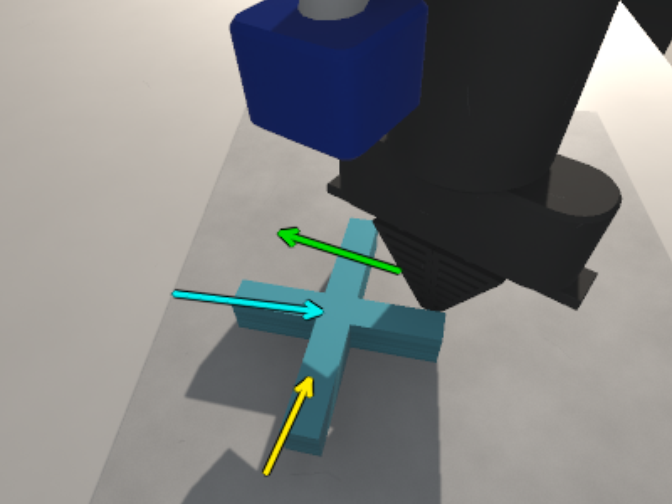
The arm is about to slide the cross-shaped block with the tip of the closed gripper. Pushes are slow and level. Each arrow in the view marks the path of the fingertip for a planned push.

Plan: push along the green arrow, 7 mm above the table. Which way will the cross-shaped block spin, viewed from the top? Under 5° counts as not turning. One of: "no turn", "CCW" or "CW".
CCW
